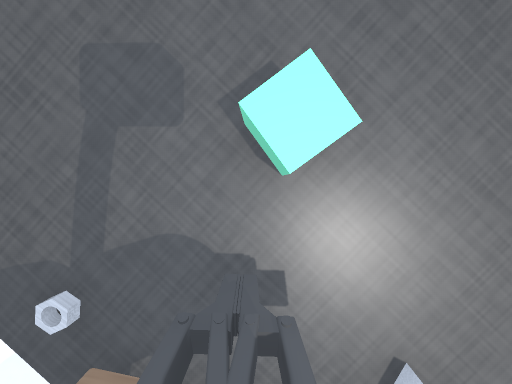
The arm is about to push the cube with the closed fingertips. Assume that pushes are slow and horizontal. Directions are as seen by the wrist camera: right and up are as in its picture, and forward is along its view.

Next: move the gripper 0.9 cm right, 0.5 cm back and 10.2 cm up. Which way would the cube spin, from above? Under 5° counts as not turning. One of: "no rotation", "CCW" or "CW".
CW
